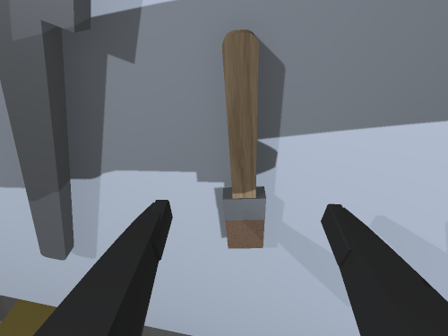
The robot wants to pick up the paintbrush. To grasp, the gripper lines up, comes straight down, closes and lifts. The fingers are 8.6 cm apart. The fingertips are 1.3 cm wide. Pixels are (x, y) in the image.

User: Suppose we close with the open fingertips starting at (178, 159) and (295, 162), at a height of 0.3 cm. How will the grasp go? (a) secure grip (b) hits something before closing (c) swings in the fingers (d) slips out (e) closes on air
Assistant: a
